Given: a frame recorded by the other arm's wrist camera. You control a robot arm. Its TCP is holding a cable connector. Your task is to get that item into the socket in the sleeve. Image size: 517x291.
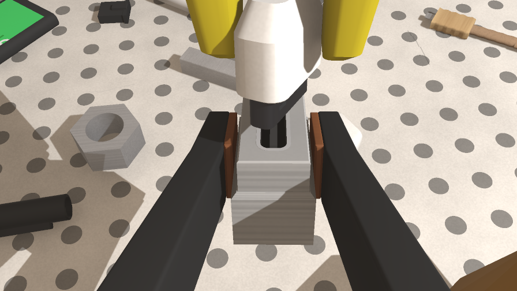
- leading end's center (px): (279, 106)
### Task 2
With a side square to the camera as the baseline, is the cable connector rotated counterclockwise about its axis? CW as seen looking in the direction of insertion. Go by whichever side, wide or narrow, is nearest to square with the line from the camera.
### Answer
no
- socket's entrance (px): (273, 122)
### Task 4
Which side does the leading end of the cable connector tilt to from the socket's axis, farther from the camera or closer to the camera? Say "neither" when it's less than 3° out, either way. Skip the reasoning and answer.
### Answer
neither
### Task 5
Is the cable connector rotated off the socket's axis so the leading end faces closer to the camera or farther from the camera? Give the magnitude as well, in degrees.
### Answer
1° closer
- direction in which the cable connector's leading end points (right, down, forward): [0.01, 0.83, 0.56]
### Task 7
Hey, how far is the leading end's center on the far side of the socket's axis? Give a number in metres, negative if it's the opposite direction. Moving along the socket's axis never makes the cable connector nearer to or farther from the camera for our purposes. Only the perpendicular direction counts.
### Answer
-0.002
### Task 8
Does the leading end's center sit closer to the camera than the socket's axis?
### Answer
yes
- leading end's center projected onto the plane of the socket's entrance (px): (279, 127)
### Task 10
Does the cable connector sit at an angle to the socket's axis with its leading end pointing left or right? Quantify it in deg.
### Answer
0°
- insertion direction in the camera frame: [0.02, 0.82, 0.58]
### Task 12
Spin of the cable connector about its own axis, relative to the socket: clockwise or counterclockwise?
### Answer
clockwise
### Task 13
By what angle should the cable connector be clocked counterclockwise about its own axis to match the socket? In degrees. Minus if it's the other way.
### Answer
26
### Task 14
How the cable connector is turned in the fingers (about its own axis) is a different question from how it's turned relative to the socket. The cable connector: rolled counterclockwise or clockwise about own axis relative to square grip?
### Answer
clockwise
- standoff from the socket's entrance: 0.006 m
